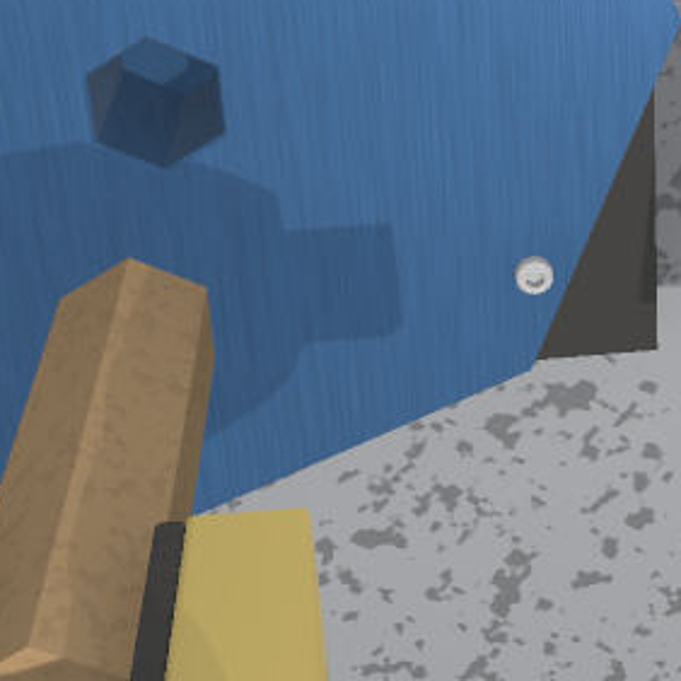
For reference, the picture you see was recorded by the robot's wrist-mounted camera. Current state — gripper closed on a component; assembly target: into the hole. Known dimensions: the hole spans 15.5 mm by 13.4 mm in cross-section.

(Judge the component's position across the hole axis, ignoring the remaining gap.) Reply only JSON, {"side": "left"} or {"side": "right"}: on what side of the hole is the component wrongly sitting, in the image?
{"side": "right"}
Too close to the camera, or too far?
Too far.
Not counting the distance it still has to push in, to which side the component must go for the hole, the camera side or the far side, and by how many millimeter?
To the camera side, 9 mm.
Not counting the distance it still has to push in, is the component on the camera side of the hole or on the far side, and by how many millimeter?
On the far side, 9 mm.
